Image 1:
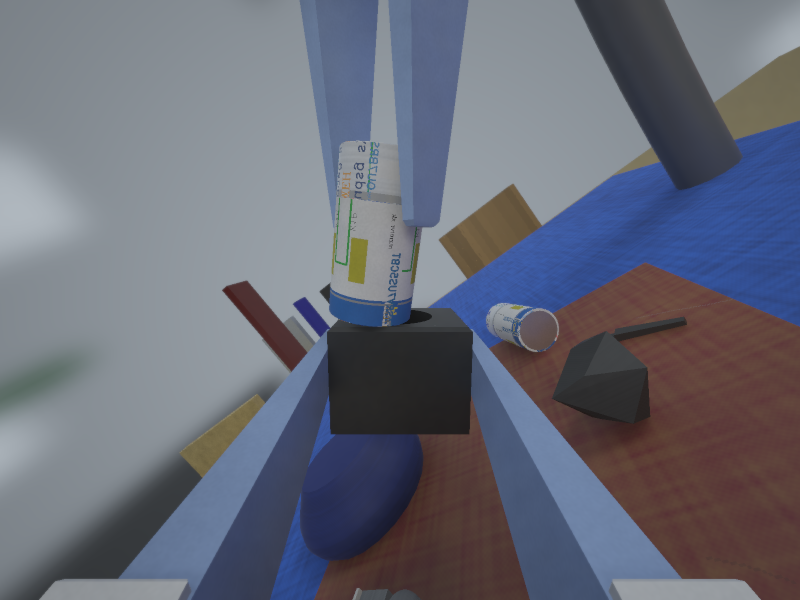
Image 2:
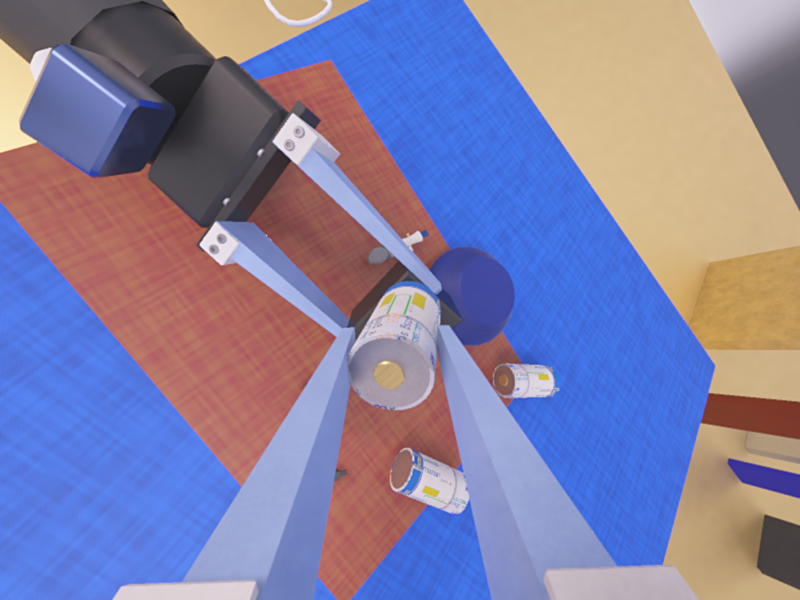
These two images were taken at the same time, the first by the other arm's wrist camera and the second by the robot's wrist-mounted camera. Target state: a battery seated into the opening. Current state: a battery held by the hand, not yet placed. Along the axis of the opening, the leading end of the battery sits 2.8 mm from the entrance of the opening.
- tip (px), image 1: (370, 312)
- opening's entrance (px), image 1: (392, 315)
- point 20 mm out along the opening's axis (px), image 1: (392, 269)
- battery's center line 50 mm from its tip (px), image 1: (383, 184)
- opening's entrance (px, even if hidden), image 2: (407, 326)
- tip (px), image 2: (410, 309)
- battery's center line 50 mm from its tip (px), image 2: (394, 358)
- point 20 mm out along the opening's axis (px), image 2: (409, 343)
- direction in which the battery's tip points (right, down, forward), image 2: [0.15, -0.36, 0.92]
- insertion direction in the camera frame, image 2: [-0.02, -0.36, 0.93]
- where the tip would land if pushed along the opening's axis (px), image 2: (409, 307)
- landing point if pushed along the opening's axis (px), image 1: (370, 319)
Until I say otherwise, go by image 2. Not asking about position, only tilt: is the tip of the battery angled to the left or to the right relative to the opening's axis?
right
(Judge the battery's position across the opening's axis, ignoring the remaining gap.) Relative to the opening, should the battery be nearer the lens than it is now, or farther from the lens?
Farther
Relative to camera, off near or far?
Near
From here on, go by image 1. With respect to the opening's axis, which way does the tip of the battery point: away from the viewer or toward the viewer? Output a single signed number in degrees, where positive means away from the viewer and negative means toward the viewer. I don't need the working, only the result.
7.8
